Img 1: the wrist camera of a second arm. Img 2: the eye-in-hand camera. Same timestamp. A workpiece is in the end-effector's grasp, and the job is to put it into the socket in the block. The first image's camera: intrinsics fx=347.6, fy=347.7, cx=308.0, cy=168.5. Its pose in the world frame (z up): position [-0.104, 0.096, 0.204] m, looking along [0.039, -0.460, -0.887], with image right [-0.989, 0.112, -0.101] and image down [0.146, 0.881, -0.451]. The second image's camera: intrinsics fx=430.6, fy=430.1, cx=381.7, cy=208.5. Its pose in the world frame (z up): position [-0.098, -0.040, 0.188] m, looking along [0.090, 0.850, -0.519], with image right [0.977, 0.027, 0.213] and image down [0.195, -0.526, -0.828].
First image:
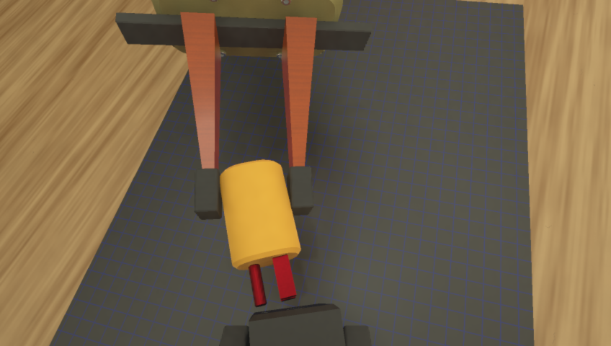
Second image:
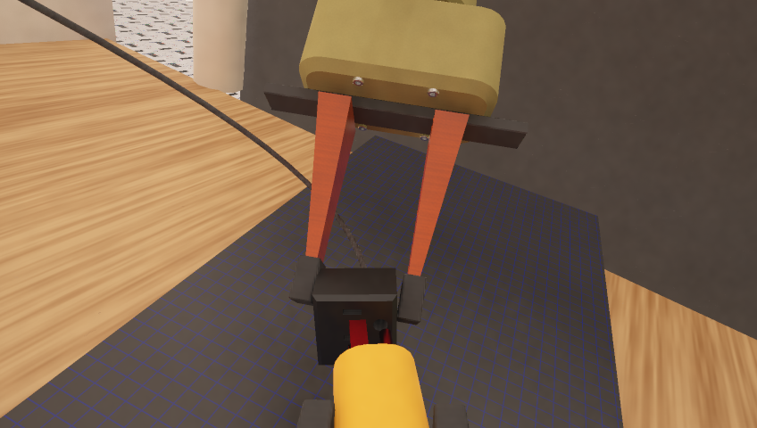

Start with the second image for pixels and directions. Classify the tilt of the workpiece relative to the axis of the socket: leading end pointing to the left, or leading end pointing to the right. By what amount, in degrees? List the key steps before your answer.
Leading end at [369, 332]
30 mm back along its center line: [377, 399]
If it were straight, that would be at [367, 394]
The difference has a component of 10.2 px to the right
At about 3.06 px/mm, that's 10.2 / 3.06 = 3.3 mm
Its back end leans asin(3.3 / 30) = 6° that way, so its leading end points to the left
=> Left, 6 degrees

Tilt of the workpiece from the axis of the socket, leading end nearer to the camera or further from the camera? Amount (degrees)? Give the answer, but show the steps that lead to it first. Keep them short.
If it were straight, the workpiece would be seen about 40° from end-on
It's seen about 45° from end-on
Its back end leans 45 - 40 = 5° further from the camera, so its leading end points nearer to the camera
=> Nearer, 5 degrees

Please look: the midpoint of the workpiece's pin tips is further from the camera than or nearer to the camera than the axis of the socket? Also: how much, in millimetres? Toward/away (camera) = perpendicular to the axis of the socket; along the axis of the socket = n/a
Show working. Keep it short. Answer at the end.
The second image: leading end at [369, 332], socket at [365, 325]
The first image: leading end at [275, 302], socket at [281, 310]
Let g be the gap along the axis, d the offset away from the second image's camera, and s the offset to the right in the second image
s ≈ 1.8 mm
In the second image it looks 2.8 mm out along the axis: 0.63 g + 0.77 d - 0.01 s = 2.8
In the first image it looks 3.1 mm out along the axis: 1.0 g + 0.03 d = 3.1
Solving: g = 3.1 mm, d = 1.2 mm
=> Further, 1.2 mm

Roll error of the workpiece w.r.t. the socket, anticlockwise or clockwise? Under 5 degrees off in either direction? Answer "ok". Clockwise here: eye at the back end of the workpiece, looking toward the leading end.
ok

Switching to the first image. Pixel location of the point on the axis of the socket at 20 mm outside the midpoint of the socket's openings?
[276, 257]

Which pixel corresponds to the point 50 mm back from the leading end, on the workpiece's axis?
[253, 186]

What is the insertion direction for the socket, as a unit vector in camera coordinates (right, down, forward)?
[0.12, 0.93, -0.34]

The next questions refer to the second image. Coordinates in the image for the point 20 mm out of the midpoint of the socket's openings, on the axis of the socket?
[363, 362]

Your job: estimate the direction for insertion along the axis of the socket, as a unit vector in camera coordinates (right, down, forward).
[0.00, -0.41, 0.91]

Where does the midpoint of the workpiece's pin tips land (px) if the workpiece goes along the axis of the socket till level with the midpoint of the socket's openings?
[370, 327]

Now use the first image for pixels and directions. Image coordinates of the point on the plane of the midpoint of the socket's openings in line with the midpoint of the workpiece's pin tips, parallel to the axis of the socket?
[276, 310]

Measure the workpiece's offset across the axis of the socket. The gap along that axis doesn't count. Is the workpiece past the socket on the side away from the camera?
Yes

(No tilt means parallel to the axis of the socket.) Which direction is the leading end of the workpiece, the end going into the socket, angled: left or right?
right

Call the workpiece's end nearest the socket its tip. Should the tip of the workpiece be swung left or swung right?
It should be swung left.

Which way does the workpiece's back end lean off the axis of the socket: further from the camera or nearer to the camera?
Further

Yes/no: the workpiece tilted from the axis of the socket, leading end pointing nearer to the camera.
Yes
